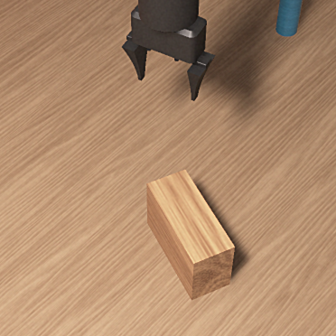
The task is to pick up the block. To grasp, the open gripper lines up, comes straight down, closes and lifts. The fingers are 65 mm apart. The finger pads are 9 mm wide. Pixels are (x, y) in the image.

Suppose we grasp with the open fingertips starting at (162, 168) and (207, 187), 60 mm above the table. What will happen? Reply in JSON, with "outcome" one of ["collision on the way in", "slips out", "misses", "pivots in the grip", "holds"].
{"outcome": "slips out"}
